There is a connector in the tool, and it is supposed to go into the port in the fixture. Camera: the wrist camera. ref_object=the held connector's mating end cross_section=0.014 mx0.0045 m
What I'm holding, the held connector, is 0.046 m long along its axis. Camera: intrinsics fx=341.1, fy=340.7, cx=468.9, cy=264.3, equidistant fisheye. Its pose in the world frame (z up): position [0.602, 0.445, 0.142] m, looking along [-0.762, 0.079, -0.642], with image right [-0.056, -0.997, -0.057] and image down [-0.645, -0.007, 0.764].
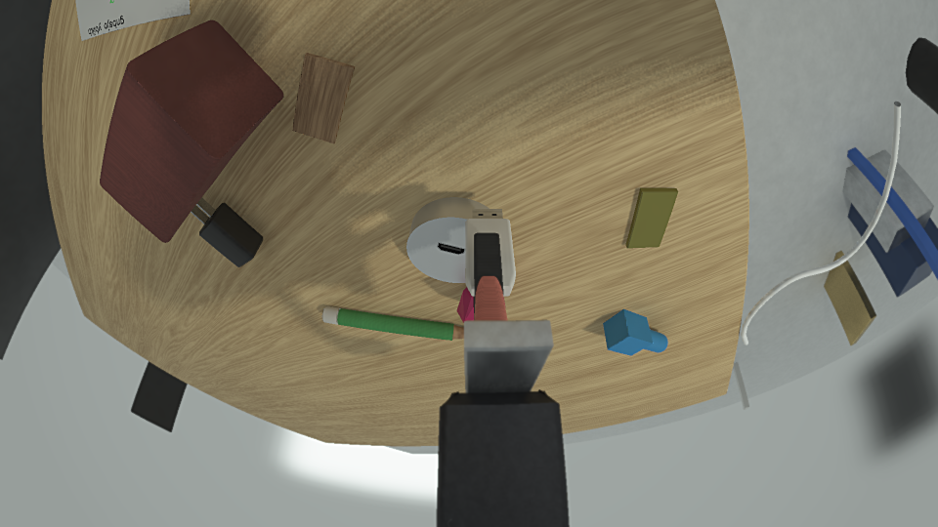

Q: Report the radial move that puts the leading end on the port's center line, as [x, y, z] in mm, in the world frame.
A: [-29.2, 20.4, 0.0]

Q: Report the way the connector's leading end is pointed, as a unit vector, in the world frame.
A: [0.02, 0.06, -1.00]

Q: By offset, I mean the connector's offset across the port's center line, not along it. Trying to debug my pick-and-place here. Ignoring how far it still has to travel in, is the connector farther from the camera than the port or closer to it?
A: Closer

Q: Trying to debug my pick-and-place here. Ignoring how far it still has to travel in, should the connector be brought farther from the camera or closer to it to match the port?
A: Farther

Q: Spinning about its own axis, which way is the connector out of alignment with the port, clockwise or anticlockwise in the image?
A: It's out anticlockwise.

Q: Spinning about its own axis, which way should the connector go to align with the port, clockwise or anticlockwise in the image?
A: It should go clockwise.

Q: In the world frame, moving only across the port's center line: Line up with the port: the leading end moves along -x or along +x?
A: -x

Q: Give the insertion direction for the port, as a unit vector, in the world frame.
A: [0.00, 0.00, -1.00]

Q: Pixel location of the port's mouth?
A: (450, 249)

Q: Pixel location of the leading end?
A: (487, 212)

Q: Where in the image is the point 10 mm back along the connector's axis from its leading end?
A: (487, 226)

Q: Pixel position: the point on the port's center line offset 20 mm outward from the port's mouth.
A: (447, 277)

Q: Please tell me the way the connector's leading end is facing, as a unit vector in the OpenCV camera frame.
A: [0.00, -0.77, 0.63]

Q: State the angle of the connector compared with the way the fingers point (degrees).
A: 0.0 degrees

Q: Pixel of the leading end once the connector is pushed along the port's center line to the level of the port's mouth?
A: (487, 208)

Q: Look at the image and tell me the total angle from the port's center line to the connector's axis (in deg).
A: 3.4 degrees
